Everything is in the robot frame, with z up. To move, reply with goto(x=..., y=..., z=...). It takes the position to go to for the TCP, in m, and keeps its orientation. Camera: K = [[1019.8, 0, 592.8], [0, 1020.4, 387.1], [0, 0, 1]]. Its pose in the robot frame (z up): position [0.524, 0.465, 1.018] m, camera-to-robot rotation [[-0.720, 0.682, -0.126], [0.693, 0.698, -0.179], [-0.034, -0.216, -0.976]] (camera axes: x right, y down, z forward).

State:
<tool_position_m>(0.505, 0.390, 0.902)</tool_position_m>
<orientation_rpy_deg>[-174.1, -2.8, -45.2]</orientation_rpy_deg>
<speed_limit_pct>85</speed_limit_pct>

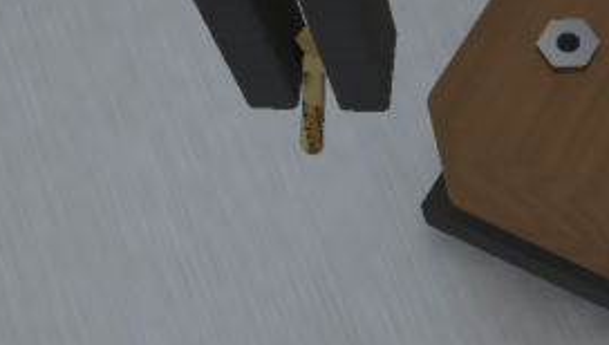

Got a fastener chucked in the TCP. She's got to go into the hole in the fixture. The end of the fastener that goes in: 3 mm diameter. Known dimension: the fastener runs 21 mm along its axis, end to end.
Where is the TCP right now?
(0.505, 0.390, 0.902)
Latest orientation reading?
[-174.1, -2.8, -45.2]
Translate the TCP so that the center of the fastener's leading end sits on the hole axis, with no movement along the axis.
goto(x=0.465, y=0.400, z=0.898)
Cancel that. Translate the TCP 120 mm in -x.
goto(x=0.385, y=0.390, z=0.902)
